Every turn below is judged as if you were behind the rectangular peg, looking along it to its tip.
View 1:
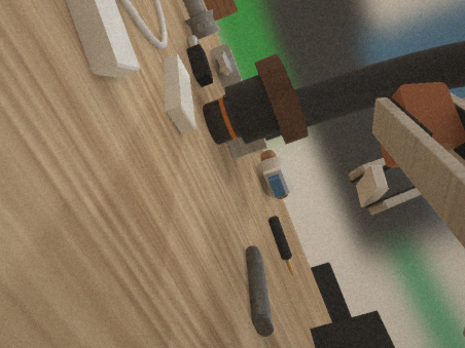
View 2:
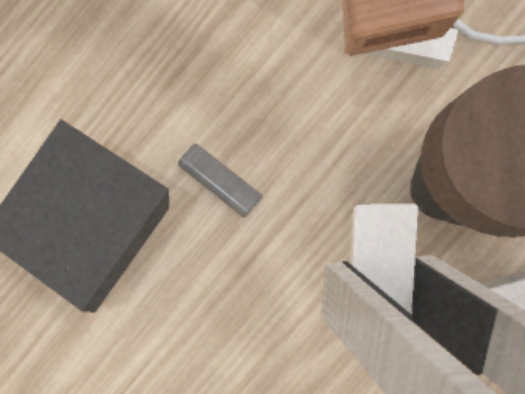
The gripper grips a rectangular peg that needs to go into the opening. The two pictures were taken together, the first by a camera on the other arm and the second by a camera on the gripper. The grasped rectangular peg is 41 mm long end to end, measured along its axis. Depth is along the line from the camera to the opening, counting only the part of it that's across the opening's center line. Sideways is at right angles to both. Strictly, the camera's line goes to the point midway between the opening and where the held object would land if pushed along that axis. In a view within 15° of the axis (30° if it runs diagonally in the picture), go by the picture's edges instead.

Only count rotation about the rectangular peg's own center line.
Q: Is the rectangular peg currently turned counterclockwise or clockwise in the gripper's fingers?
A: Counterclockwise
